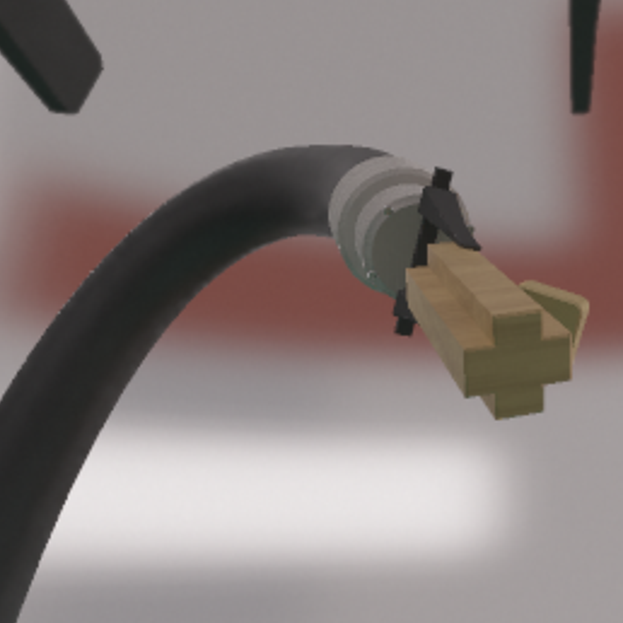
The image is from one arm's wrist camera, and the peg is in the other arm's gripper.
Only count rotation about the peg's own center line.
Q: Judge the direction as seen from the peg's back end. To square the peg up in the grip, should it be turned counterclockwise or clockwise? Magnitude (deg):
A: Counterclockwise, 17.1 degrees

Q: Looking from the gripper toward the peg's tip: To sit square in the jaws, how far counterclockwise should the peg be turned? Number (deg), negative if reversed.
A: 17.1

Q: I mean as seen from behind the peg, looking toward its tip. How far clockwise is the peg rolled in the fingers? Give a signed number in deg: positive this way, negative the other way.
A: 17.1

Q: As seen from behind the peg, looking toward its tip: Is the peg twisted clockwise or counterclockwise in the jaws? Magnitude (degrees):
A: Clockwise, 17.1 degrees

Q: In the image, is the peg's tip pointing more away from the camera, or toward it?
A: Toward
